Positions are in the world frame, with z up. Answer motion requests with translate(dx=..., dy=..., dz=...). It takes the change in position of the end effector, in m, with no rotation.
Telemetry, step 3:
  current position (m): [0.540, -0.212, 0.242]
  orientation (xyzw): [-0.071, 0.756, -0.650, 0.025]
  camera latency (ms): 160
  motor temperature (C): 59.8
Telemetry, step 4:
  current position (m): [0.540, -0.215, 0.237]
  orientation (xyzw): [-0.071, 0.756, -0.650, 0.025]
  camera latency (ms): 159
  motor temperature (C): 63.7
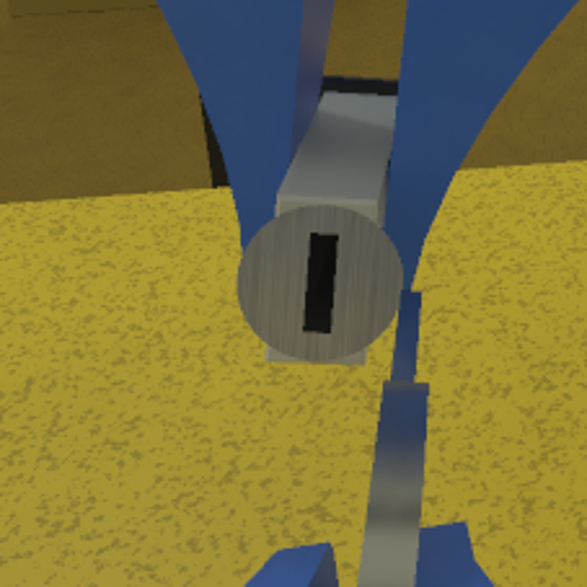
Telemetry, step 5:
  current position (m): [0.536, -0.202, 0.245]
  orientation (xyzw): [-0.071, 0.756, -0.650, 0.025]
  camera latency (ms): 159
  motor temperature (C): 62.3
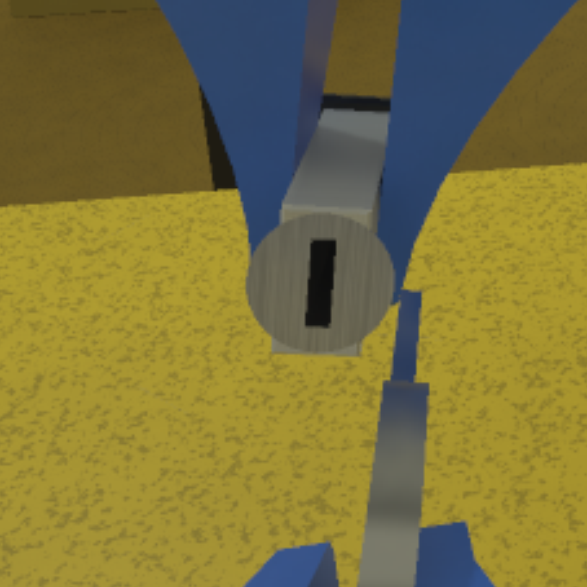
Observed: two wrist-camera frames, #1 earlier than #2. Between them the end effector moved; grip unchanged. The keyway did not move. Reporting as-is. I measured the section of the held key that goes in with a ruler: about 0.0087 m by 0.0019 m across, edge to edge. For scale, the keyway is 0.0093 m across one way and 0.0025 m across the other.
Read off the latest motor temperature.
62.3 C
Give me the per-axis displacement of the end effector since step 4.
[-0.004, 0.013, 0.008]
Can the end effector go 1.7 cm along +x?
translate(dx=0.017, dy=0.000, dz=0.000)
